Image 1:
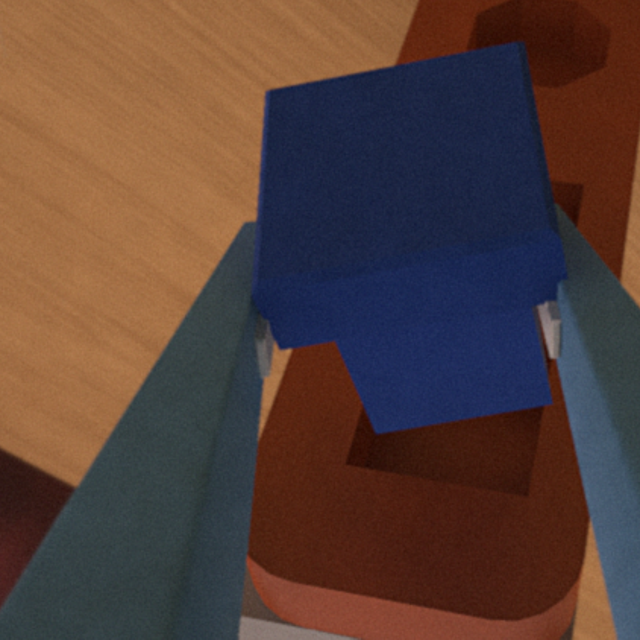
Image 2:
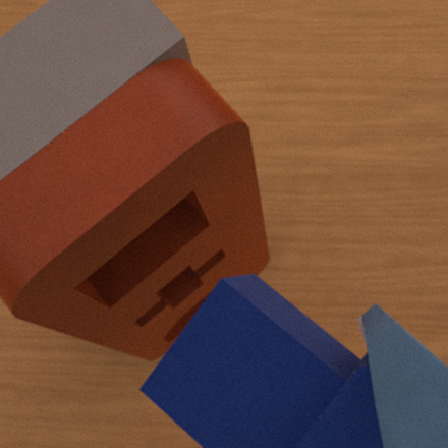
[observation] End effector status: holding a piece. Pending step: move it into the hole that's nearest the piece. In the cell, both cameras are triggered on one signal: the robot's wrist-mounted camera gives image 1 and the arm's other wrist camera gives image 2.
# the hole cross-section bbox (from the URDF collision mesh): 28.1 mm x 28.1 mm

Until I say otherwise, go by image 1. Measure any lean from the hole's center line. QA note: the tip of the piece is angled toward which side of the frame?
Right
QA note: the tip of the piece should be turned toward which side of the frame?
Left
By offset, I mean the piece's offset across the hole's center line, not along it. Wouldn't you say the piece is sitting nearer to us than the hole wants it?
Yes
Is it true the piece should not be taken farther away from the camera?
No
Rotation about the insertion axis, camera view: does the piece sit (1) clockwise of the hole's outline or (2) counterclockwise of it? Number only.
2
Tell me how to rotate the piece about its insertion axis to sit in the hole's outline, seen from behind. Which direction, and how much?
Clockwise, 15.7 degrees
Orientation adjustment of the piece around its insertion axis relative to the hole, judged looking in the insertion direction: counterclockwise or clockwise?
clockwise
